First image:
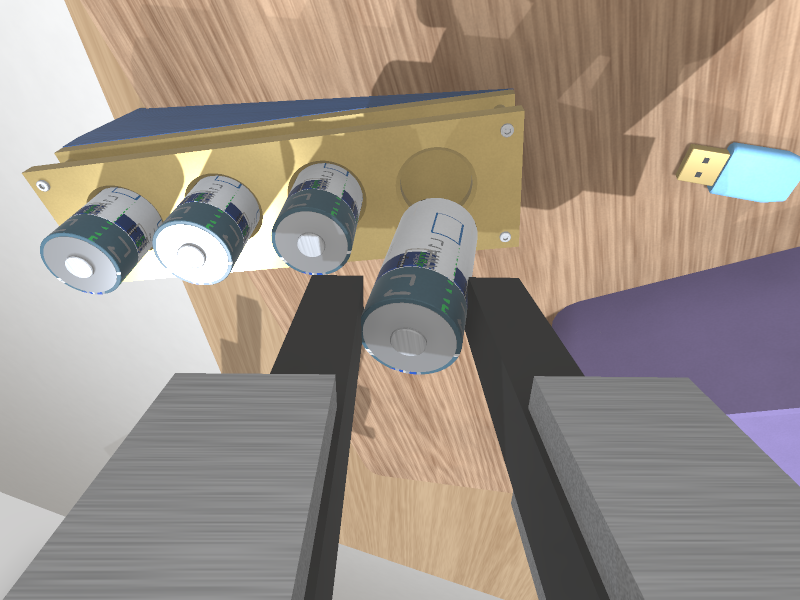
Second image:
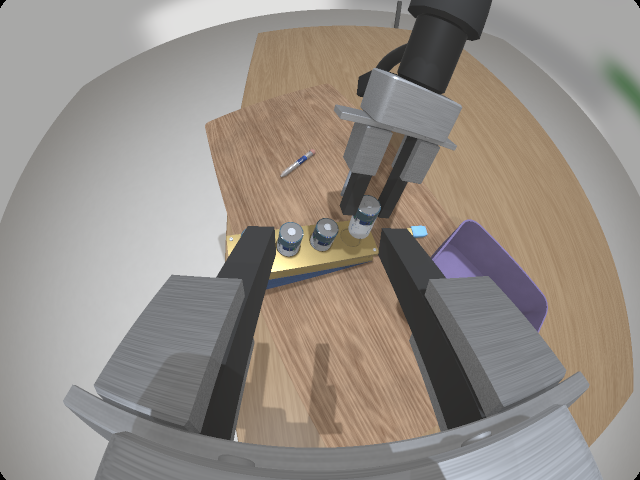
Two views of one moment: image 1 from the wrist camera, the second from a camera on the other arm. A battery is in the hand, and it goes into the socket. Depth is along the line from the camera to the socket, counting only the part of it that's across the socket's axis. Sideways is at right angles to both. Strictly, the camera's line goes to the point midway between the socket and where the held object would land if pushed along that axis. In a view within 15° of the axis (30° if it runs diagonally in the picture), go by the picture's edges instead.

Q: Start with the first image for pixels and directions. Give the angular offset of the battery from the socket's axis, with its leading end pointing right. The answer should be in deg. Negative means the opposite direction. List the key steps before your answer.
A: Leading end at [437, 233]
50 mm back along its center line: [408, 339]
If it were straight, that would be at [443, 342]
The difference has a component of 34.1 px left
At about 4.1 px/mm, that's 34.1 / 4.1 = 8.3 mm
Its back end leans asin(8.3 / 50) = 10° that way, so its leading end points right
Answer: 10
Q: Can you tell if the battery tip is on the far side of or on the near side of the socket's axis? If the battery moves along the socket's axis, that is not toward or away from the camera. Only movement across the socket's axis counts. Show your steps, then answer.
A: The first image: leading end at [437, 233], socket at [436, 187]
The second image: leading end at [359, 229], socket at [351, 236]
Let g be the gap along the axis, d the offset away from the first image's camera, and s the offset to the right in the first image
s ≈ -0.3 mm
In the first image it looks 14.8 mm out along the axis: 0.44 g + 0.9 d = 14.8
In the second image it looks 12.1 mm out along the axis: 0.59 g - 0.56 d + 0.59 s = 12.1
Solving: g = 24.9 mm, d = 4.3 mm
Answer: far side
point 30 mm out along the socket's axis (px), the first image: [438, 230]
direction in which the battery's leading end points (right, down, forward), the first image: [0.20, -0.63, 0.75]
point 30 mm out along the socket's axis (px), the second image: [359, 224]
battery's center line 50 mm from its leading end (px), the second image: [368, 204]
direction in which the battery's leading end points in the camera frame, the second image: [-0.06, 0.46, 0.89]
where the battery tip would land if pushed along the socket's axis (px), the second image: [352, 239]
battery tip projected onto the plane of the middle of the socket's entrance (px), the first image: [435, 198]
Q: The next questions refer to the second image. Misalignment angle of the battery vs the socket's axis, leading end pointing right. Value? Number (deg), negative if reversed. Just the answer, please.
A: 7
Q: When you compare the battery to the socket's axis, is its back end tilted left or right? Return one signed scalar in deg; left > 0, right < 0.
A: 7
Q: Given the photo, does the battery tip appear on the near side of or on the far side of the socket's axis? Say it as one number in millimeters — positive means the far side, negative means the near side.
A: -3.2
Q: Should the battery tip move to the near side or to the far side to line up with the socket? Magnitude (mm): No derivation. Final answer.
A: far side, 3.2 mm
